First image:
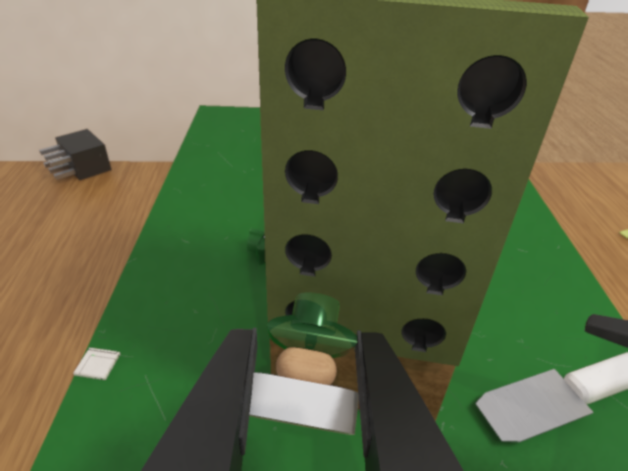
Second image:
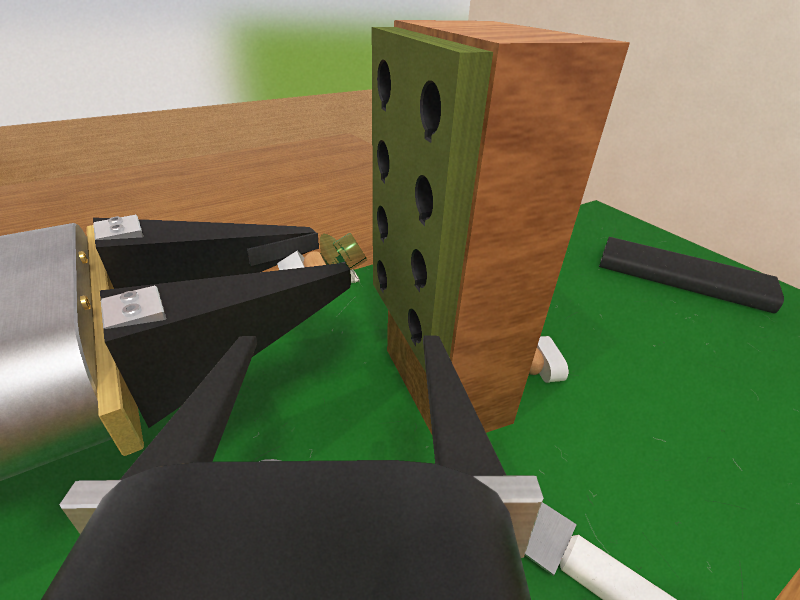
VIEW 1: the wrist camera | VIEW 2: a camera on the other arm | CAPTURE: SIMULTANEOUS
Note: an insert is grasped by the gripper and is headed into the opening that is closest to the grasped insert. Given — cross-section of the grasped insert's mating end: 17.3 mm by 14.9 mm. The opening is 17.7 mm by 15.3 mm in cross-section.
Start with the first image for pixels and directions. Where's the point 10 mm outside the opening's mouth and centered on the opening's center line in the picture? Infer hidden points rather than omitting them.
(302, 272)

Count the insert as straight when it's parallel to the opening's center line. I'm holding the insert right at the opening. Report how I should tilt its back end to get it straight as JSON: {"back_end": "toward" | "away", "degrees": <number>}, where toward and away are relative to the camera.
{"back_end": "toward", "degrees": 27}

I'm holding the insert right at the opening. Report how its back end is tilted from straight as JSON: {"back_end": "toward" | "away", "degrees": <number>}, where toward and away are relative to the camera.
{"back_end": "away", "degrees": 27}

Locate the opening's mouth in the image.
(308, 253)

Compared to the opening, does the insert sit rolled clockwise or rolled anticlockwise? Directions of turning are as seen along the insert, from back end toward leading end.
Clockwise

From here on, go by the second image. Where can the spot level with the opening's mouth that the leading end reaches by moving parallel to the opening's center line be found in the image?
(386, 240)

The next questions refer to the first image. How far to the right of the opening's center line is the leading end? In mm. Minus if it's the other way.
+7

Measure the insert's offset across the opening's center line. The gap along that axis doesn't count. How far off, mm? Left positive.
-7 mm

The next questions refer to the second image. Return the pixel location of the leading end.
(358, 245)

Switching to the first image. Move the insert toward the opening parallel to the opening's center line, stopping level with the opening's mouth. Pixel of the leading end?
(324, 270)

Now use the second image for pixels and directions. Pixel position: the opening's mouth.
(382, 222)

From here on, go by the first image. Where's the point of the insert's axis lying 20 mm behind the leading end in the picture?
(307, 359)

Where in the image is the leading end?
(318, 299)

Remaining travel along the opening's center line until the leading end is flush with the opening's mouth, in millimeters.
15 mm

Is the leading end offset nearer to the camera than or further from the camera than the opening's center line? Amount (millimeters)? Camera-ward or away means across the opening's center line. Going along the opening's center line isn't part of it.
6 mm further

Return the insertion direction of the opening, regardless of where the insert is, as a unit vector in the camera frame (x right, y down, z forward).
[0.17, -0.61, 0.77]

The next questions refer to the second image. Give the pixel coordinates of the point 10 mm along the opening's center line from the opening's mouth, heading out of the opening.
(363, 225)

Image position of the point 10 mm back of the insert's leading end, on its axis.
(341, 255)

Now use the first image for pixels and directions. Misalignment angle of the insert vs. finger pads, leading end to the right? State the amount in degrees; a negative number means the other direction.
+9

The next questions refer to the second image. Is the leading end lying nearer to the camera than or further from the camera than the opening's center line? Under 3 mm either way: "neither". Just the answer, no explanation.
neither

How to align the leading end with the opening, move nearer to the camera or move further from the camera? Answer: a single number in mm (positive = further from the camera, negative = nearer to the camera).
+2

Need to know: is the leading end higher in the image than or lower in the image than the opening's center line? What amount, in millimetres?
9 mm lower
